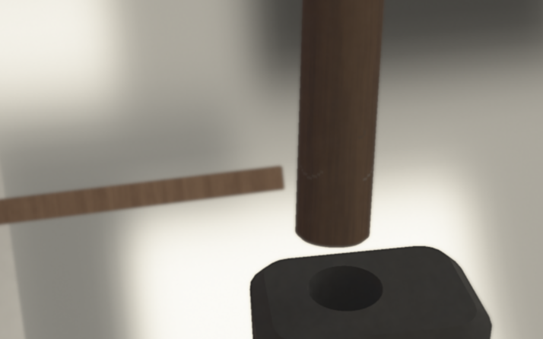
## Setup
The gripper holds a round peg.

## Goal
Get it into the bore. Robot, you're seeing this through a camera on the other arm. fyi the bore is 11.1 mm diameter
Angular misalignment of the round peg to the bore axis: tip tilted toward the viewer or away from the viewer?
toward
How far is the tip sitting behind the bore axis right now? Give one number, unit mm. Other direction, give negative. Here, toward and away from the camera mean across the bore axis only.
-1.5
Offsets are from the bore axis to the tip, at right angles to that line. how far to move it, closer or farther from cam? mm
farther, 1.5 mm
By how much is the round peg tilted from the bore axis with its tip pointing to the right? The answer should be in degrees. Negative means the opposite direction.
-2.2
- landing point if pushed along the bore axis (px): (331, 293)
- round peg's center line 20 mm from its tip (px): (338, 95)
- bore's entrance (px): (345, 287)
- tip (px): (332, 236)
